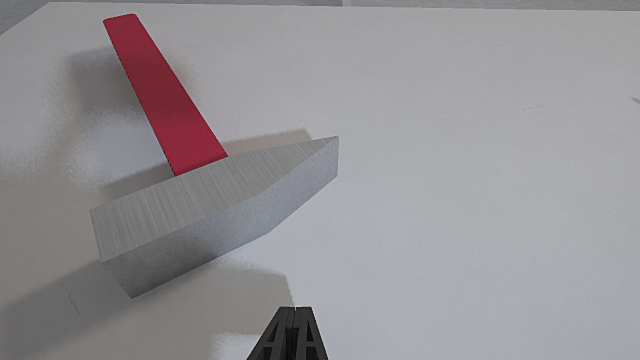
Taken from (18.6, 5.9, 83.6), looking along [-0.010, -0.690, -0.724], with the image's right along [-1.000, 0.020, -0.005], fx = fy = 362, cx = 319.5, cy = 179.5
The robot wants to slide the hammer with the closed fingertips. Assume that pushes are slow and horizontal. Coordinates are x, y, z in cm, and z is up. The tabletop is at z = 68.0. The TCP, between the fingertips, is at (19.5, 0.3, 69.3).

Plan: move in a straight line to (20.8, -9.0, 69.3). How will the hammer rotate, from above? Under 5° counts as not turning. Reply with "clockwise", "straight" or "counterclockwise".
counterclockwise

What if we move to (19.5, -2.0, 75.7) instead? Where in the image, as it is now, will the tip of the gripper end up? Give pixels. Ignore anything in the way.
(286, 171)

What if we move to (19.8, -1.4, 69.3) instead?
(288, 288)

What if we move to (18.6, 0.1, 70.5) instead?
(318, 308)

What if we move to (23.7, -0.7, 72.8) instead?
(165, 261)
